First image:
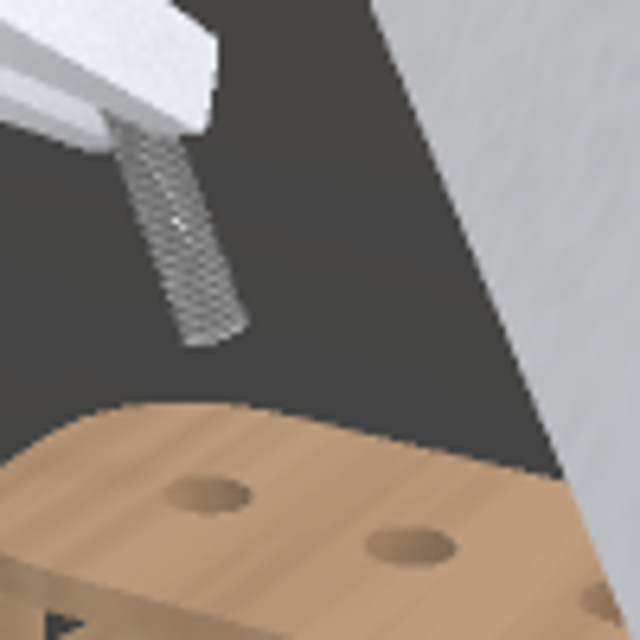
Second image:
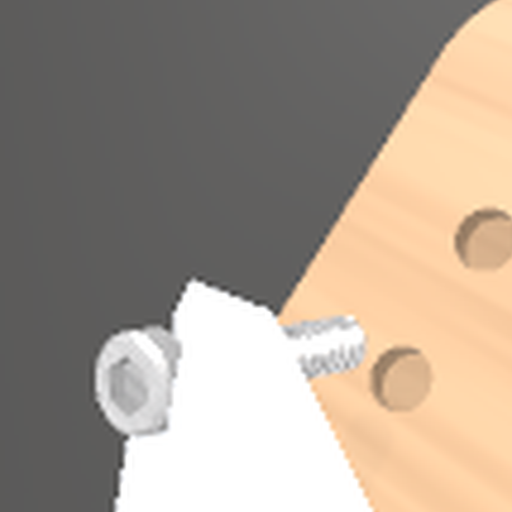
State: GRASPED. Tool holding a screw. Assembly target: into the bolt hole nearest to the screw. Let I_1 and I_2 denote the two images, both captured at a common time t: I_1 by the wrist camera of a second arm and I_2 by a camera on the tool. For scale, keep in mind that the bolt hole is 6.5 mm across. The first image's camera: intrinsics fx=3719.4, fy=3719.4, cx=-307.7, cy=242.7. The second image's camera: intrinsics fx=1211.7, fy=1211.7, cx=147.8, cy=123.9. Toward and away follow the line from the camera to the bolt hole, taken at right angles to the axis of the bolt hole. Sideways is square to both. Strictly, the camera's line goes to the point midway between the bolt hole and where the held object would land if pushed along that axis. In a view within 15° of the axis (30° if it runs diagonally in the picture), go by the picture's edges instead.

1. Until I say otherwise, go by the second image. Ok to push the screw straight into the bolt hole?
No. Swing the screw's tail end 21.9 degrees up in the image, pivoting on its tip. Then slide it straight in.
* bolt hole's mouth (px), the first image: (207, 494)
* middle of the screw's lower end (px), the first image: (216, 333)
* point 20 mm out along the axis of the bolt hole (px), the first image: (210, 237)
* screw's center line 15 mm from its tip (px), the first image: (144, 139)
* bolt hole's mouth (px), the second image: (400, 379)
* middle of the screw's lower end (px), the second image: (344, 342)
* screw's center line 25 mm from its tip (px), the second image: (159, 379)
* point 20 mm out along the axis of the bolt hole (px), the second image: (308, 327)
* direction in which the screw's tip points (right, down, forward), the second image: [0.68, 0.02, 0.73]
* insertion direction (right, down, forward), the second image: [0.55, 0.38, 0.74]
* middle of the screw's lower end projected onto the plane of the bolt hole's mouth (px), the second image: (400, 374)
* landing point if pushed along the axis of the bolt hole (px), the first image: (214, 494)
